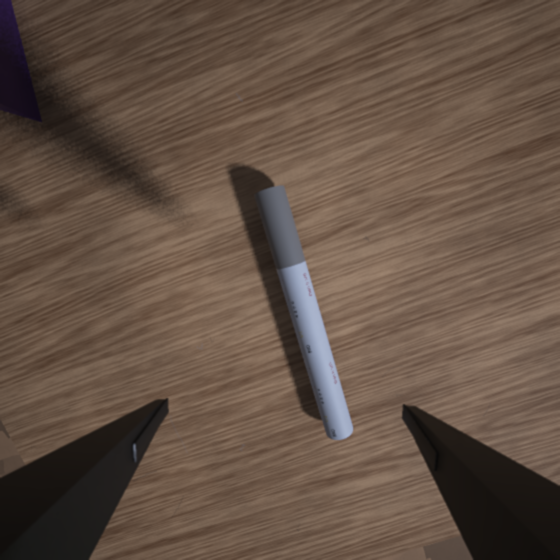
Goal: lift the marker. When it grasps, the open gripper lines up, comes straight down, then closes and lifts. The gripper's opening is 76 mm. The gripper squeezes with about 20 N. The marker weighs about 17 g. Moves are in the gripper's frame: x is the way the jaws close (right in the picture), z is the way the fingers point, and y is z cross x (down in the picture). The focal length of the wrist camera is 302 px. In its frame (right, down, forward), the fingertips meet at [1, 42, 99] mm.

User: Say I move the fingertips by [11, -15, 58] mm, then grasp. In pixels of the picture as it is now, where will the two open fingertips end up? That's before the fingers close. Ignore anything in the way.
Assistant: [233, 314] and [383, 317]

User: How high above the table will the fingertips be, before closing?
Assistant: 19 mm

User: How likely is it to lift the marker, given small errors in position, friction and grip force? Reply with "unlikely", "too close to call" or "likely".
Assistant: unlikely

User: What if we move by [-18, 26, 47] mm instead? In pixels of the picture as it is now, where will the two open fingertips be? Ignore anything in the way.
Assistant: [170, 399] and [324, 403]

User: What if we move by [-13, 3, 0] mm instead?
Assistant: [128, 413] and [359, 419]

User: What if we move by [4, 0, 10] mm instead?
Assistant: [190, 389] and [403, 394]

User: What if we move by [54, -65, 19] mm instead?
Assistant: [333, 207] and [553, 210]
